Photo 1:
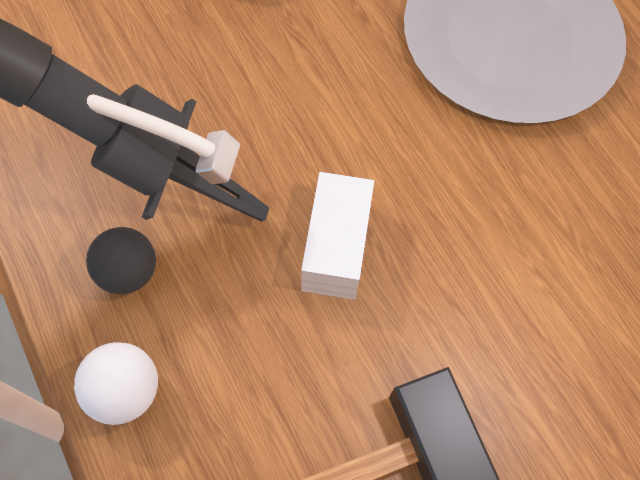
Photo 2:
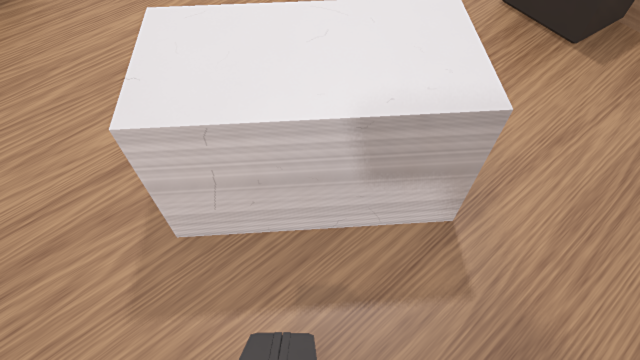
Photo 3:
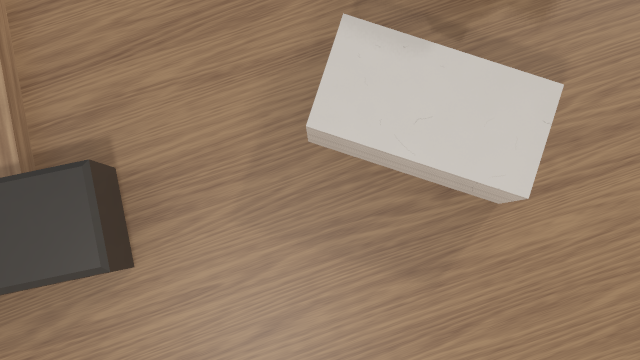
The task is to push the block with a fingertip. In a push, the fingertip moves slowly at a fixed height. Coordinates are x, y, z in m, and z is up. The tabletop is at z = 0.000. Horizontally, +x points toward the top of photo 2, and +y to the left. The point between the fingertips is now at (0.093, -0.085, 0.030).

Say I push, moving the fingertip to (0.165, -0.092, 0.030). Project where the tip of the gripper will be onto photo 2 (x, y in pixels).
(314, 132)

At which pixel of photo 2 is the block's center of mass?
(311, 122)

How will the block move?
It slides along with almost no turn.

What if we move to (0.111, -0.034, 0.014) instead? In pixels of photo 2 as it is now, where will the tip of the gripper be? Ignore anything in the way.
(127, 296)

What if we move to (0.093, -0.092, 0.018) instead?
(311, 351)

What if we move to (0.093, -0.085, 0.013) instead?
(287, 355)
